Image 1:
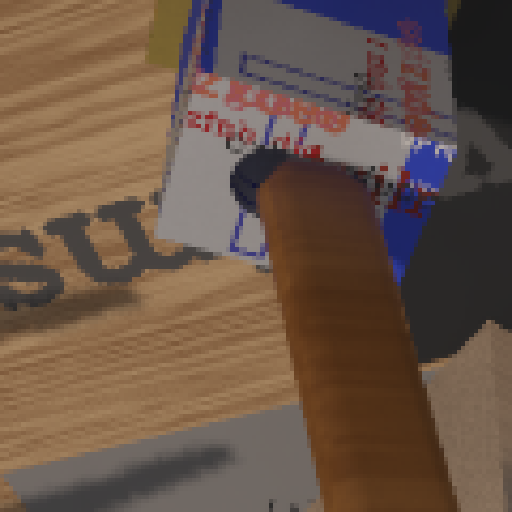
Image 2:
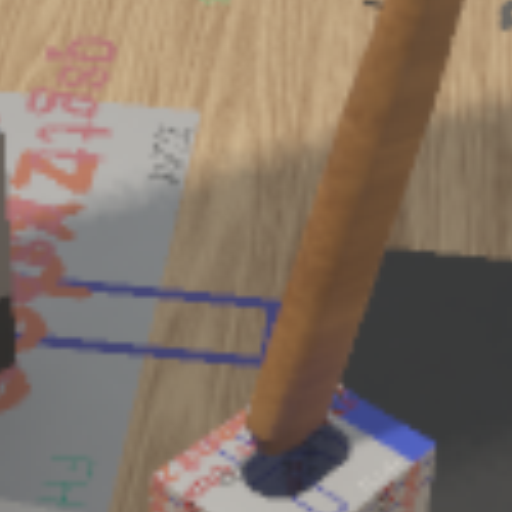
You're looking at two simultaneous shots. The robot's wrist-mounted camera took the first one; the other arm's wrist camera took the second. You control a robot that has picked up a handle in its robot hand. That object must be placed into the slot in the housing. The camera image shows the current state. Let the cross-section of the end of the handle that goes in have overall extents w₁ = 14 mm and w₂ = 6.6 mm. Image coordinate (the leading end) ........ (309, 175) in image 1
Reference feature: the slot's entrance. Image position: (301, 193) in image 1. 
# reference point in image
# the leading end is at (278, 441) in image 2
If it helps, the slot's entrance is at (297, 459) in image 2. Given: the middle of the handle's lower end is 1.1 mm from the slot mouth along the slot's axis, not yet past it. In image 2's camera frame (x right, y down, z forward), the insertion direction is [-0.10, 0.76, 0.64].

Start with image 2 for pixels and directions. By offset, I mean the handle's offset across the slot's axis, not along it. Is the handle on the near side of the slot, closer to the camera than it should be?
No
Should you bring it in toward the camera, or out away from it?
In toward the camera
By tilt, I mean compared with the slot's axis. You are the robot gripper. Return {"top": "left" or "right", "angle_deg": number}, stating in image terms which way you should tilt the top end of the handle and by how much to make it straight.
{"top": "left", "angle_deg": 12}
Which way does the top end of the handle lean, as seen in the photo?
Right
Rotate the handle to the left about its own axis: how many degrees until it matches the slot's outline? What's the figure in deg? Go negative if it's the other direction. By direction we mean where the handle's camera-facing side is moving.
0
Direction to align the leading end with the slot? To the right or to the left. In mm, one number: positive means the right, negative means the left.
2.6
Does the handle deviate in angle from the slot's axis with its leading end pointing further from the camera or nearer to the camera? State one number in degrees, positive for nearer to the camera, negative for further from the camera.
7
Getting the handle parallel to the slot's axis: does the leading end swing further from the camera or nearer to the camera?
further
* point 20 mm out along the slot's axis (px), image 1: (297, 300)
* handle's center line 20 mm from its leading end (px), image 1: (340, 301)
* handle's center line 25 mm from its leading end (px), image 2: (330, 286)
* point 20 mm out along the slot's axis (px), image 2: (306, 343)
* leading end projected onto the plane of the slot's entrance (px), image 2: (278, 447)
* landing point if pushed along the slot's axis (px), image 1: (309, 170)
